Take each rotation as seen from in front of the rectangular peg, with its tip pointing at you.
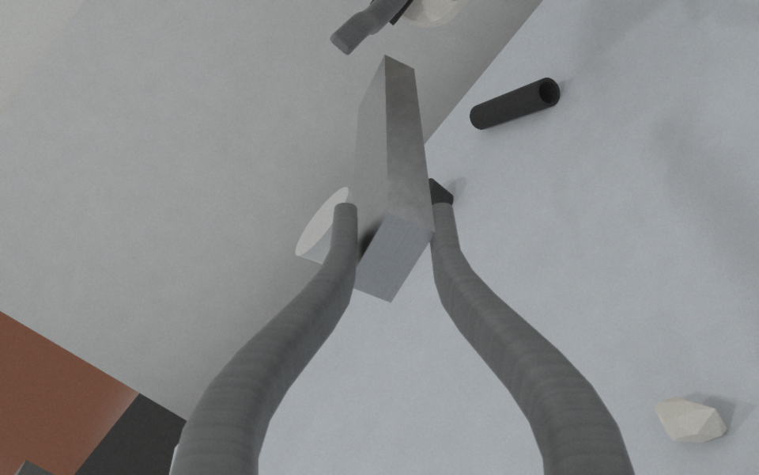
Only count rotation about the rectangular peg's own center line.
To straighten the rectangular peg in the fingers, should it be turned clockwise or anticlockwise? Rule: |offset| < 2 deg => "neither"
Clockwise
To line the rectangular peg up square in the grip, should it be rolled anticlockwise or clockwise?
Clockwise
